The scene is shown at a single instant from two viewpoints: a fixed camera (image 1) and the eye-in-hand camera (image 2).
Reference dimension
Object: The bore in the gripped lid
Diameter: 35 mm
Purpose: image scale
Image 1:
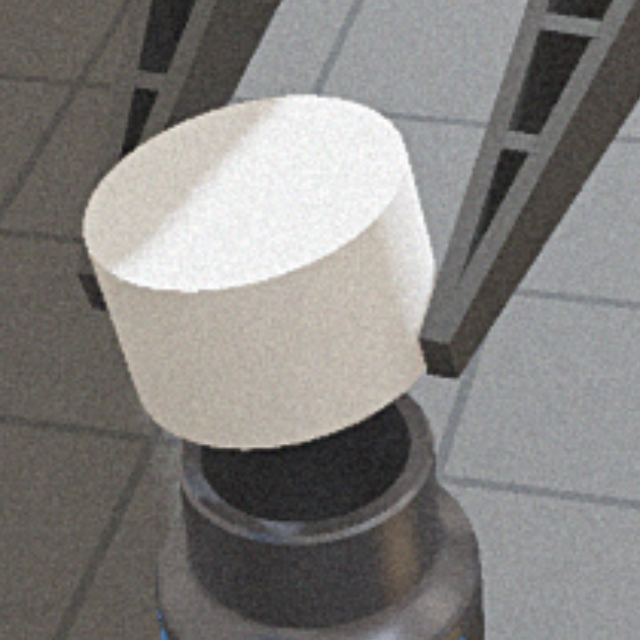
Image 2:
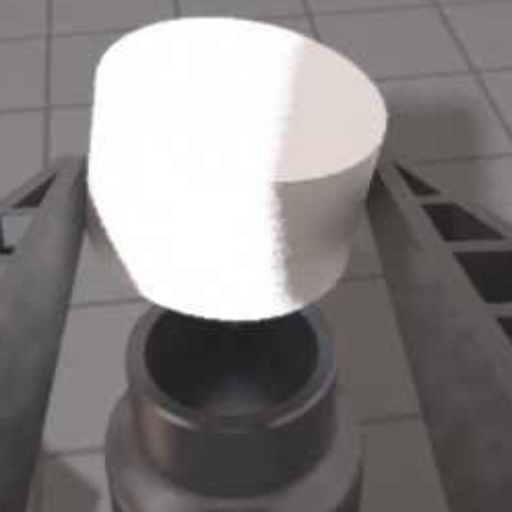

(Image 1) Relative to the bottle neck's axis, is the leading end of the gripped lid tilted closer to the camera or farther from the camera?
closer
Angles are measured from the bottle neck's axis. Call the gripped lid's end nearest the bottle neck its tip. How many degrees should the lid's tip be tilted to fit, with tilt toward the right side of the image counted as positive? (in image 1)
-9°
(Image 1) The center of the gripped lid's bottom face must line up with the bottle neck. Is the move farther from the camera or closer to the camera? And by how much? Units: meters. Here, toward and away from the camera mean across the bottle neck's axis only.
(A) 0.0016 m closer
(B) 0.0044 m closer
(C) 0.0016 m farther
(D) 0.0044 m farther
D
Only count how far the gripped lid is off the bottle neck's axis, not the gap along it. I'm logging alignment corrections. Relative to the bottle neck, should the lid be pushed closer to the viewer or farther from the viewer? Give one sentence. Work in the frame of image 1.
It should be pushed farther from the viewer.
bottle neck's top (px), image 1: (305, 447)
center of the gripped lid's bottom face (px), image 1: (291, 344)
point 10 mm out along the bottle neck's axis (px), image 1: (299, 390)
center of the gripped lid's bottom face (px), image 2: (217, 226)
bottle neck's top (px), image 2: (231, 347)
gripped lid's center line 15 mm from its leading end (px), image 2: (233, 145)
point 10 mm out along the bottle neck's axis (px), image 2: (229, 302)
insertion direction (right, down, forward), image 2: [0.03, 0.78, 0.62]
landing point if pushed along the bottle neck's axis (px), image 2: (221, 329)
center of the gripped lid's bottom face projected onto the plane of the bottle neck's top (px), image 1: (304, 470)
